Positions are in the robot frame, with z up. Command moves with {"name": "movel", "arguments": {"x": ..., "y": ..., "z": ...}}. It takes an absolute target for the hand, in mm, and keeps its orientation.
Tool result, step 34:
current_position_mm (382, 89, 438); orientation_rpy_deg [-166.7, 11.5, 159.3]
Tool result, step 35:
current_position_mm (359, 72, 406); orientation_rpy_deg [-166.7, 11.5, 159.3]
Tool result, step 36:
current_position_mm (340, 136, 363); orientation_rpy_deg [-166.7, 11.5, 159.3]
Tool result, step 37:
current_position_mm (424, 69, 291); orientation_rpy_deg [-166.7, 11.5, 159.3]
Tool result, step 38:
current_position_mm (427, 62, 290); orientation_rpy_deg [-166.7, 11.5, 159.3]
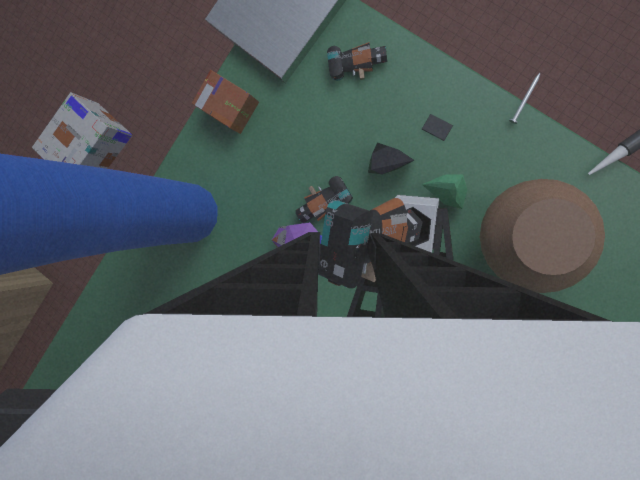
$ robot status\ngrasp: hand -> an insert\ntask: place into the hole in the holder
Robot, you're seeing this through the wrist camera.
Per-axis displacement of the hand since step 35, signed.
(68, -10, -116)

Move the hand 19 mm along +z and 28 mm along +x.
{"name": "movel", "arguments": {"x": 455, "y": 62, "z": 309}}
